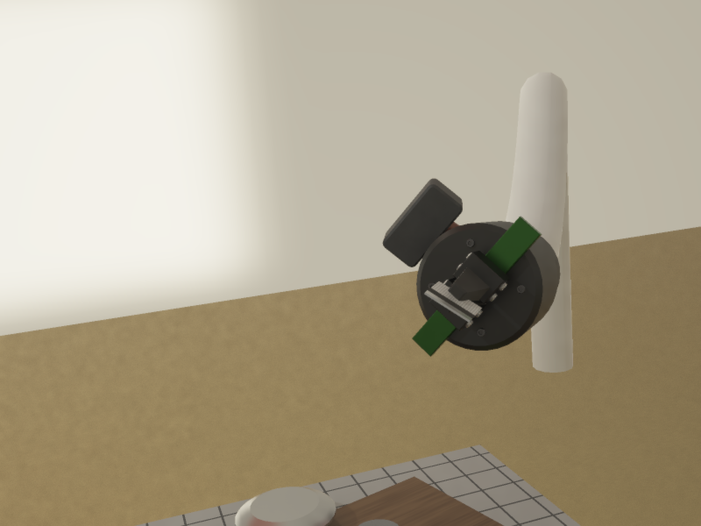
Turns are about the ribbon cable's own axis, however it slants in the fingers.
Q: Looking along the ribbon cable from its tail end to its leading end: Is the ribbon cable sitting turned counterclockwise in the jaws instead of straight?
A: No

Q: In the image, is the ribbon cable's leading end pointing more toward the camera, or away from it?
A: Toward
